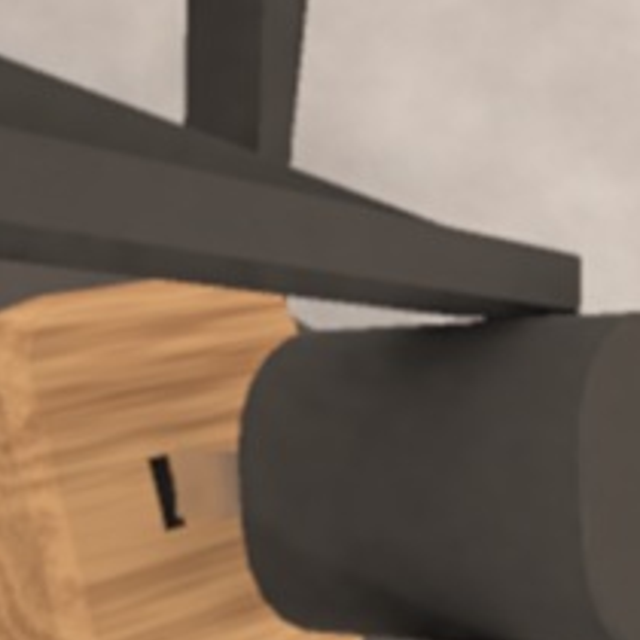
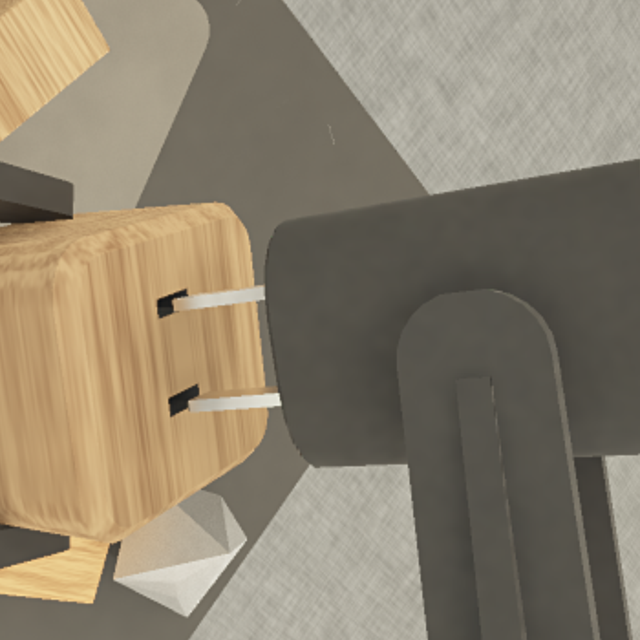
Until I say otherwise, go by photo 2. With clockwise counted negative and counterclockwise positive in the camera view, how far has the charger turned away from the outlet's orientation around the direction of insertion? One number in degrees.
-5°

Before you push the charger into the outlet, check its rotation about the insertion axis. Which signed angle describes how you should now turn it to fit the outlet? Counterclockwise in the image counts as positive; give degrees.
+5°

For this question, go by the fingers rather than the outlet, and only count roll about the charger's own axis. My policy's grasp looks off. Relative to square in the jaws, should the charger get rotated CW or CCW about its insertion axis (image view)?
CW

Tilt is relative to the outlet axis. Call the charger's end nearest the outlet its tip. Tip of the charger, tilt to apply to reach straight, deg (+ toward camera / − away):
-8°

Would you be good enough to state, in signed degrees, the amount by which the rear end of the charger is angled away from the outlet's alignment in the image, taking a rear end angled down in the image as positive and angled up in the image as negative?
-7°

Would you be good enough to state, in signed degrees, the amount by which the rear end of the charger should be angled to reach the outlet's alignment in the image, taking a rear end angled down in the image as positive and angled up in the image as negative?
+7°
